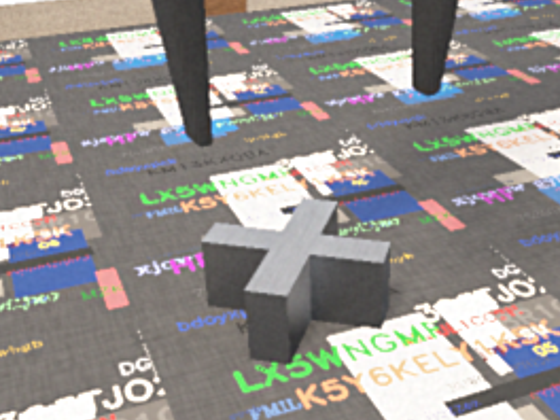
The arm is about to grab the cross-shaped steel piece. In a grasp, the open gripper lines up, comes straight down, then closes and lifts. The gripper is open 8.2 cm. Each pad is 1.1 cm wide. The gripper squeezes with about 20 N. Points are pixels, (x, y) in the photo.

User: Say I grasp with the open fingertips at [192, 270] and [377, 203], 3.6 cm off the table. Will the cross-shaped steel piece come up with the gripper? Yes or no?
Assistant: No
